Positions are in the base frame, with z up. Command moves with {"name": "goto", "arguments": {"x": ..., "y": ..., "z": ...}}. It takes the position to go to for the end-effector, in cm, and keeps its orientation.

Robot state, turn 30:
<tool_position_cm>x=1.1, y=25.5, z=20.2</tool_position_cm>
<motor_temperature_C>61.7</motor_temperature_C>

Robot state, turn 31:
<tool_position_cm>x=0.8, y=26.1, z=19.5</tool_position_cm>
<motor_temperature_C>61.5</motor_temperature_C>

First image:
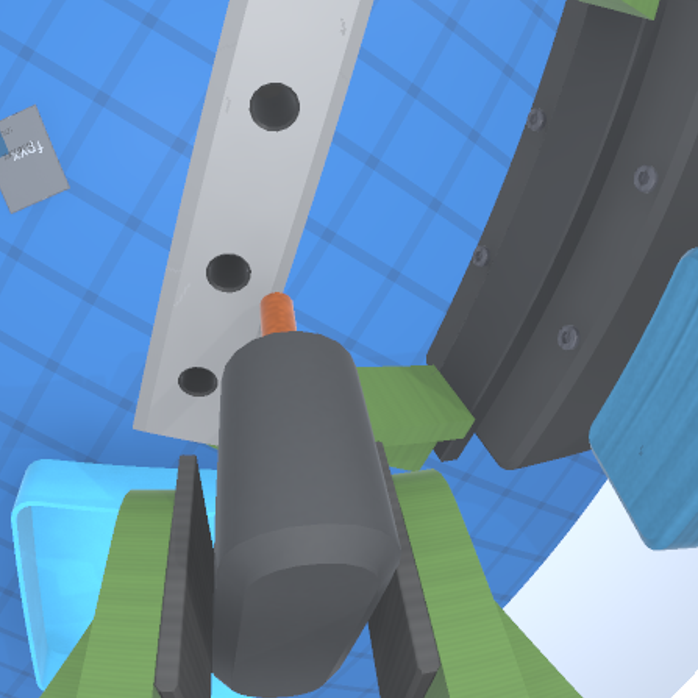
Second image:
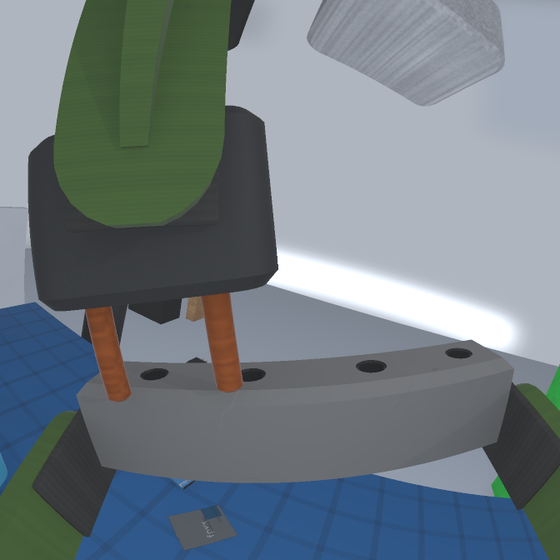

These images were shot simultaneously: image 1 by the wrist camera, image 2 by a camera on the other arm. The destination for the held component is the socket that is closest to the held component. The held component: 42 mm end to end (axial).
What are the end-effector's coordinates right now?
x=0.8, y=26.1, z=19.5
